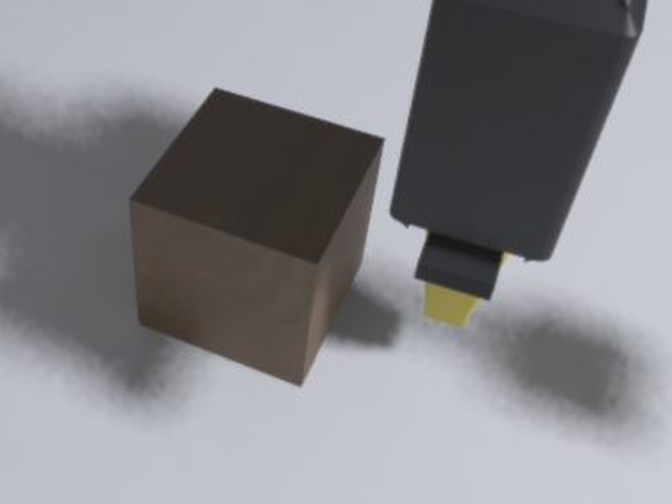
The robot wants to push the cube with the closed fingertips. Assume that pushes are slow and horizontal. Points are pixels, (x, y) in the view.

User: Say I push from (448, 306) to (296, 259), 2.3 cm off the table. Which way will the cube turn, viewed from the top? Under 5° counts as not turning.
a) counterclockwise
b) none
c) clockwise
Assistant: b
